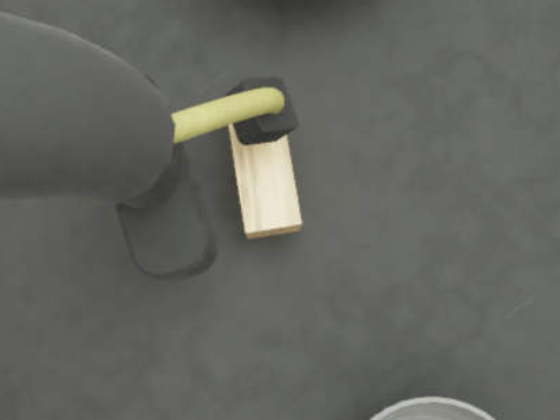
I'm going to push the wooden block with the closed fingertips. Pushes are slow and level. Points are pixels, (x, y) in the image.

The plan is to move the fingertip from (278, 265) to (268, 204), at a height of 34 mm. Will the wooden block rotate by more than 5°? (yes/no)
no
